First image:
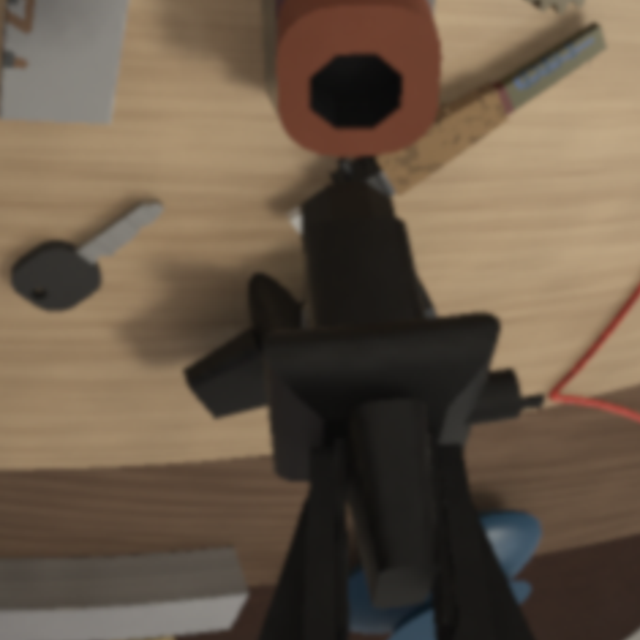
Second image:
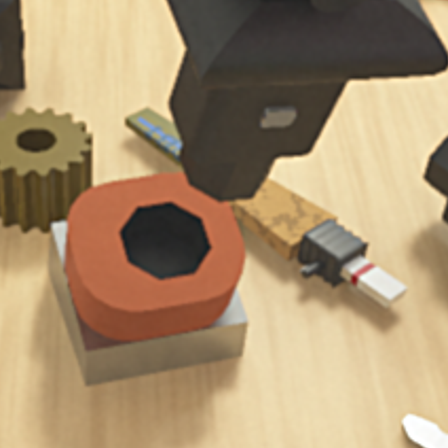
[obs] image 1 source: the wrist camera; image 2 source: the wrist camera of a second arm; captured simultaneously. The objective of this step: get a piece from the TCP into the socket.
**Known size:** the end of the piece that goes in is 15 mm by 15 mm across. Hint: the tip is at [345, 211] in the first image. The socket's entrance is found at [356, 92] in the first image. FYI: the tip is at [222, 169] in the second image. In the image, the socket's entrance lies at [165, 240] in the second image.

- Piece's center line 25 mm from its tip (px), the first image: [365, 339]
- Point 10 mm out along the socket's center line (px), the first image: [359, 125]
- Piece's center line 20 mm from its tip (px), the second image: [258, 83]
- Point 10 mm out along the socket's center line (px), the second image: [172, 211]
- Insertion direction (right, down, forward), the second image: [-0.08, 0.45, 0.89]
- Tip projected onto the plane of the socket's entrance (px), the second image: [196, 249]
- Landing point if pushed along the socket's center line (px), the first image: [338, 117]
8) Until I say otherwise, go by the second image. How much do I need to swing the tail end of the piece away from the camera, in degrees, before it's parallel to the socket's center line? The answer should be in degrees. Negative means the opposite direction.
-6.4
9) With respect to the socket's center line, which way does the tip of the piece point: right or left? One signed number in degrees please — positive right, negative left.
-4.2
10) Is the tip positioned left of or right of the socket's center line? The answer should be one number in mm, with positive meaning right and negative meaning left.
6
